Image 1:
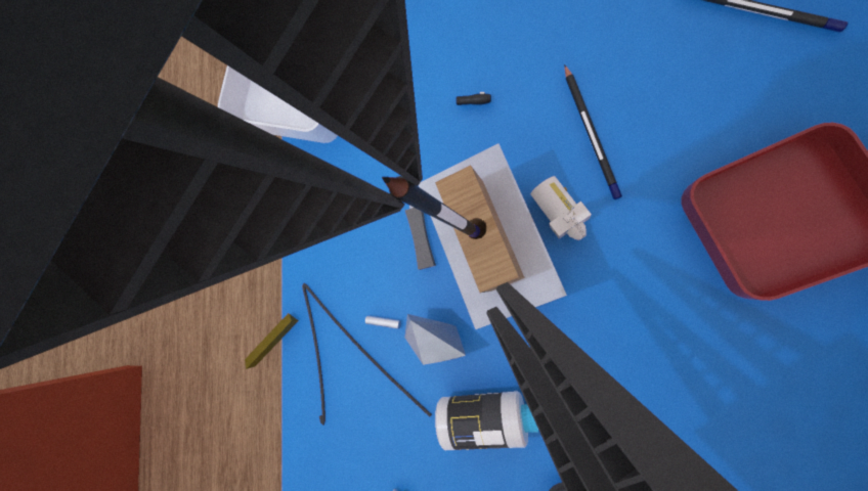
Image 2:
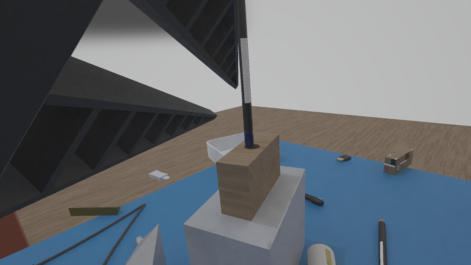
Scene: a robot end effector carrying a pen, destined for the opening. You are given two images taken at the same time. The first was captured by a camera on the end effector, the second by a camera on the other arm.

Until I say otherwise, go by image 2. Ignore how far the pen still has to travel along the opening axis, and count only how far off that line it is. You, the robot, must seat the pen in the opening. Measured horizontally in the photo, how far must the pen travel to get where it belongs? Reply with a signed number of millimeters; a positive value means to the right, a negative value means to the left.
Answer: +2.3 mm
